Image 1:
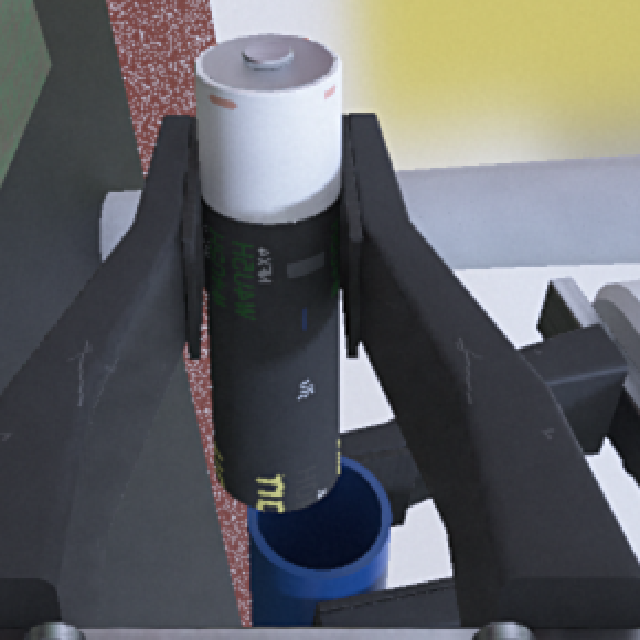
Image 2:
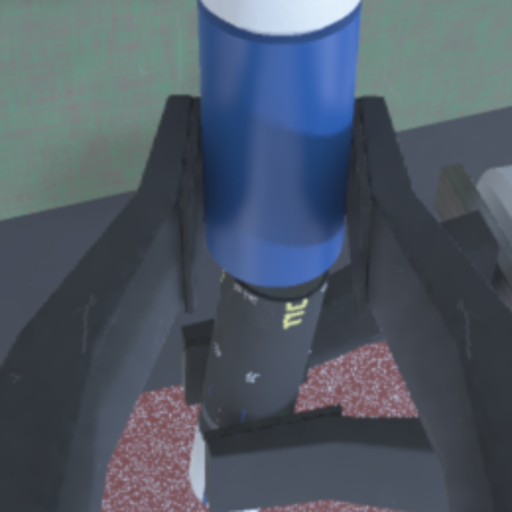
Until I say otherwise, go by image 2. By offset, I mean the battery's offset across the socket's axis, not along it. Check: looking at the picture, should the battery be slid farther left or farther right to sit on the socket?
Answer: Farther left
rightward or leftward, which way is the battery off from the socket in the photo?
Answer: rightward
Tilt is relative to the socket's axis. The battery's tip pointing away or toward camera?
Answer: away
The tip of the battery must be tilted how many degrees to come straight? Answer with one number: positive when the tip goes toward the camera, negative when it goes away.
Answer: +2°
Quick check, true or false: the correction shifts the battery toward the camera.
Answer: True
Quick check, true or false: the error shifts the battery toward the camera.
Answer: False
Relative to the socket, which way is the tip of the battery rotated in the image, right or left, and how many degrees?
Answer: Right, 7 degrees
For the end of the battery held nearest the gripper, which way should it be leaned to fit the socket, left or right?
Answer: right
